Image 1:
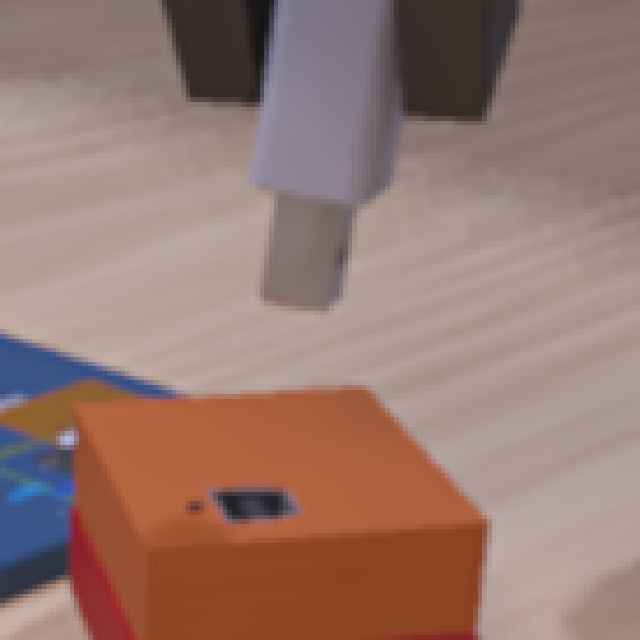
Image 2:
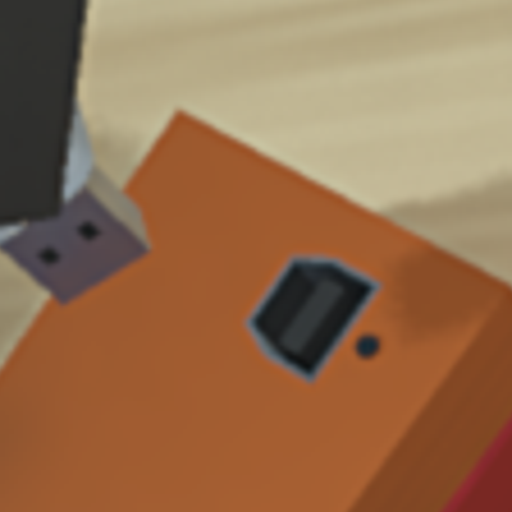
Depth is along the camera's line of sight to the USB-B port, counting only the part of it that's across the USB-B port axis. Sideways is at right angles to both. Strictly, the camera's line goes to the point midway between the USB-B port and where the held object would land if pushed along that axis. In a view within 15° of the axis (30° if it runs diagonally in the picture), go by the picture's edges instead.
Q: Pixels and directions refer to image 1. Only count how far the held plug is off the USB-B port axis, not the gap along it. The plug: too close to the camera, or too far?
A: Too far
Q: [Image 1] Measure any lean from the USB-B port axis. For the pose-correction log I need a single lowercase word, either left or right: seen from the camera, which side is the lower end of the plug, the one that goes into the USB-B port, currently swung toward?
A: left
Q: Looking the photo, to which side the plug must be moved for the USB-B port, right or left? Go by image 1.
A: Left
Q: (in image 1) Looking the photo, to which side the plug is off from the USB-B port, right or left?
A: Right
